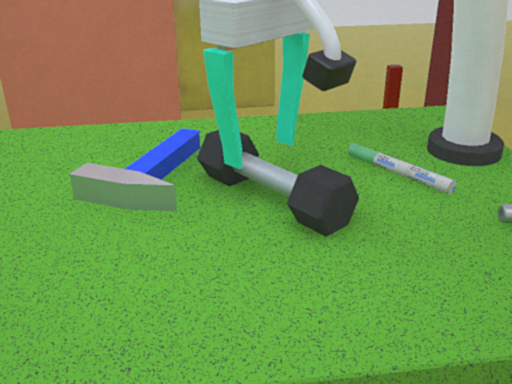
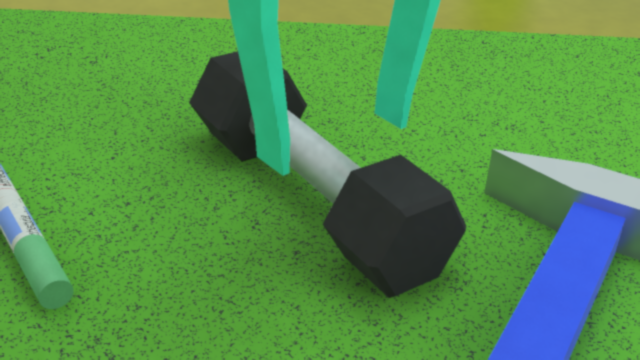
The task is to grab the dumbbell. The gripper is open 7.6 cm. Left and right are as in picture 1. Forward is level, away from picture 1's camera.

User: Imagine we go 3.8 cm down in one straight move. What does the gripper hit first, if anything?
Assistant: Nothing
